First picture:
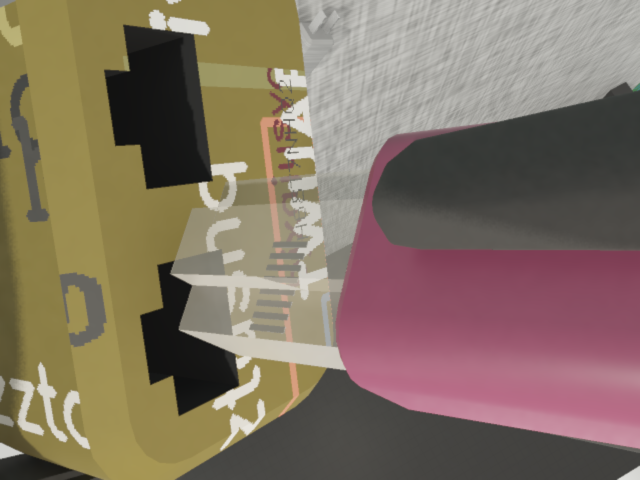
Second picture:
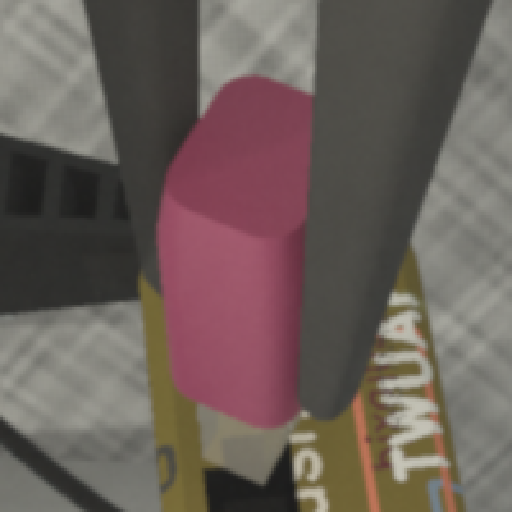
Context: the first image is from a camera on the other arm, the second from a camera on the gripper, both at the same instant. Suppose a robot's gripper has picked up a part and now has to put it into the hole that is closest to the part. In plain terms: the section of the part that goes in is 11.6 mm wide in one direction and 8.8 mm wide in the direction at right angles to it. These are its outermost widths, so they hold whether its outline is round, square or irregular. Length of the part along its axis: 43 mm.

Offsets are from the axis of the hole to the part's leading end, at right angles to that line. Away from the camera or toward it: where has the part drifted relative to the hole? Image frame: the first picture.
Toward it
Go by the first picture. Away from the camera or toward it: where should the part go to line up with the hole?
Away from it
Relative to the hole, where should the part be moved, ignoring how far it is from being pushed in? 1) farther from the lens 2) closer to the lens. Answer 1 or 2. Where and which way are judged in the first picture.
1
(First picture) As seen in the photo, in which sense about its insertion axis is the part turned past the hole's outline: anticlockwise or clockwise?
clockwise
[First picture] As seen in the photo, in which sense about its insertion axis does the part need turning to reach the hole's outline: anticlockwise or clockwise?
anticlockwise
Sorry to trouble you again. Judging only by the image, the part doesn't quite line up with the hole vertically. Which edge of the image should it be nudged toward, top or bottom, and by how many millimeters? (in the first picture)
Bottom, 4.8 mm
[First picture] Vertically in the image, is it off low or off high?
High
